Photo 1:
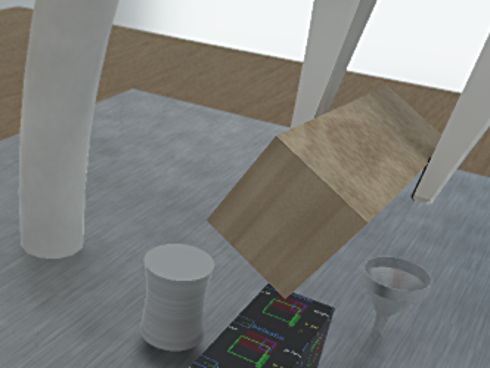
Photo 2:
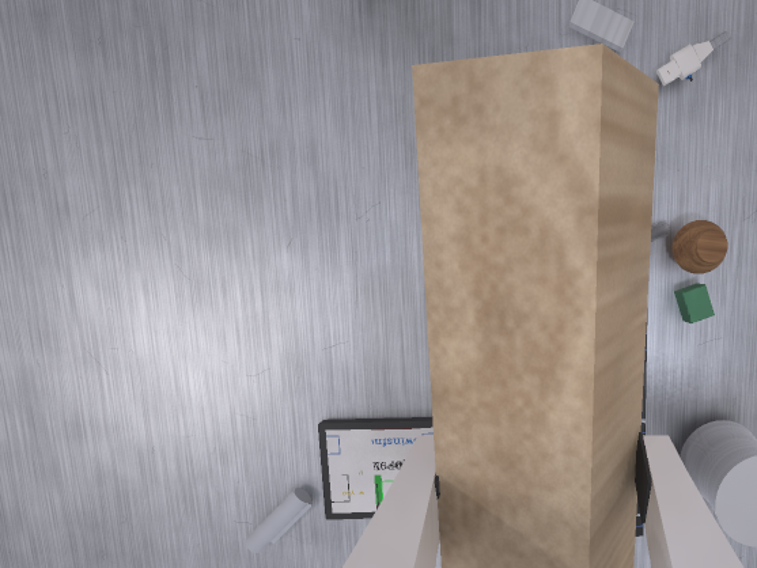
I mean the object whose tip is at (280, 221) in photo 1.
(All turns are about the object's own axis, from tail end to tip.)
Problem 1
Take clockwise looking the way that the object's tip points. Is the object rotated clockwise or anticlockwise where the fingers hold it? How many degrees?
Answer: anticlockwise, 25°
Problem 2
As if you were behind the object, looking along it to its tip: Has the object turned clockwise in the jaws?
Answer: no
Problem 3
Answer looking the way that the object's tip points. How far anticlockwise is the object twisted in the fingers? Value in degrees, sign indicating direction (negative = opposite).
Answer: 25
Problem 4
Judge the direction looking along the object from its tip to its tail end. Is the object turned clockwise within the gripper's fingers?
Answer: yes
